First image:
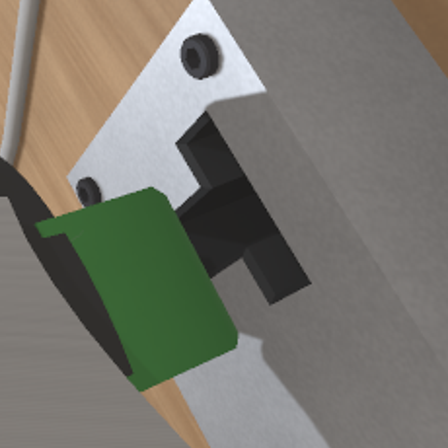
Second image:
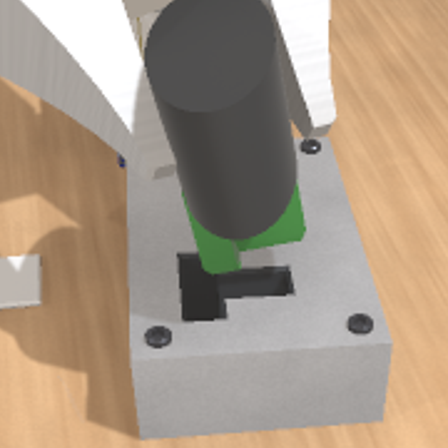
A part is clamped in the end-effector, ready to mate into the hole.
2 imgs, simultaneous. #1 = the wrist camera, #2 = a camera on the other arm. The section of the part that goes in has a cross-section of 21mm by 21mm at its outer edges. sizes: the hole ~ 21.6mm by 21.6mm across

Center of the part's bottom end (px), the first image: [157, 287]
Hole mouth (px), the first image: [210, 229]
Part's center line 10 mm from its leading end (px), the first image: [98, 310]
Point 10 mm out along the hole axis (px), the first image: [146, 256]
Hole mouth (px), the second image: [236, 283]
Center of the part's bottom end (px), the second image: [255, 238]
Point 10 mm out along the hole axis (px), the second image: [235, 242]
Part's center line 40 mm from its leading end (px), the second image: [211, 51]
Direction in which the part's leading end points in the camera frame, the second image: [0.14, 0.67, 0.72]
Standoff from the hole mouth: 8.2 mm
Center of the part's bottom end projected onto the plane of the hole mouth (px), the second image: [255, 271]
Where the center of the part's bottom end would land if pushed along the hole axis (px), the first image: [209, 265]
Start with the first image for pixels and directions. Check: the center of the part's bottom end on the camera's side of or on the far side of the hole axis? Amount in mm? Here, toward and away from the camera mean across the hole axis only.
Far side, 3.9 mm
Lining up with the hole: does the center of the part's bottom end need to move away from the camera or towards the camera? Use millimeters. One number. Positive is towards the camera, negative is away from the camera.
3.9
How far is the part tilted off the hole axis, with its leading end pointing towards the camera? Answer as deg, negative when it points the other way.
-11
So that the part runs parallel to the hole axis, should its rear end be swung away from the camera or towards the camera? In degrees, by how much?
Away, 11 deg
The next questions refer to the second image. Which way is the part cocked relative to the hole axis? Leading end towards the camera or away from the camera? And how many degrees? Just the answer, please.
Away, 1 deg
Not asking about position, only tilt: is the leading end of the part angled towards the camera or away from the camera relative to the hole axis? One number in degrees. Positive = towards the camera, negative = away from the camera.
-1
